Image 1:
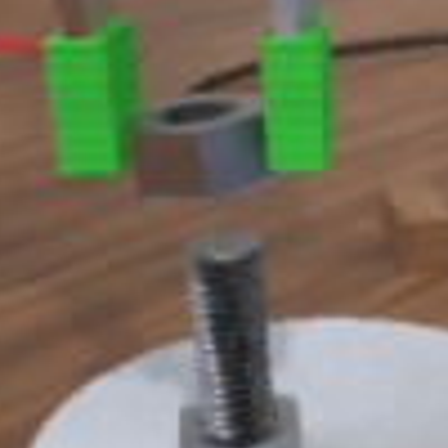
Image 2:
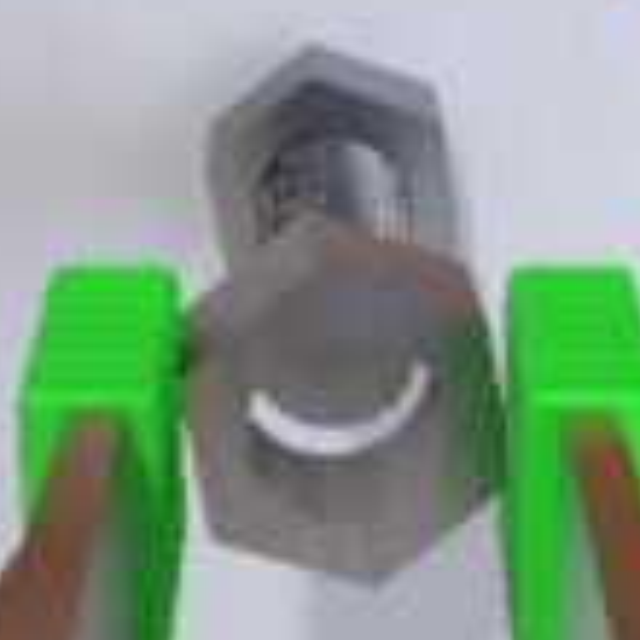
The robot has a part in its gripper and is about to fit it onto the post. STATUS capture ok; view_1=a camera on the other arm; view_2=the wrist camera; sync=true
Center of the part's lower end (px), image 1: (209,179)
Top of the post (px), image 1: (222,243)
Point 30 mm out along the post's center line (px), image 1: (199,6)
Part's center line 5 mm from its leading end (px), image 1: (201,140)
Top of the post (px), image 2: (331,356)
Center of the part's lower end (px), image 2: (333,366)
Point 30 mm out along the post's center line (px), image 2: (329,610)
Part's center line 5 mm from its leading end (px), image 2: (341,404)
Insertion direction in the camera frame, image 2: [0.00, -0.37, 0.93]
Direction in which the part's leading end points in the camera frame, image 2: [-0.10, -0.37, 0.92]
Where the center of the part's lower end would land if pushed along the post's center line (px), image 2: (333,298)
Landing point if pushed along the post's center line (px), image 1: (217,253)
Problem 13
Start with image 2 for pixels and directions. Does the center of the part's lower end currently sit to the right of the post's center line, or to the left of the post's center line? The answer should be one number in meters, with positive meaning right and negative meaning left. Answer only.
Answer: 0.0001
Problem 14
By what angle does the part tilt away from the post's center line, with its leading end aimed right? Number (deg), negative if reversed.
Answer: -5
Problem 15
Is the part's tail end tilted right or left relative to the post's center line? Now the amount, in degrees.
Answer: Right, 5°
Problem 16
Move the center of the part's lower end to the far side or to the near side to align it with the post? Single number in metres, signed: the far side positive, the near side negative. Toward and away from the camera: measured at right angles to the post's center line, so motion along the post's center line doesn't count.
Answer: 0.0037
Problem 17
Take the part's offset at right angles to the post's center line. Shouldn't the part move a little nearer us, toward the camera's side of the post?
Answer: No
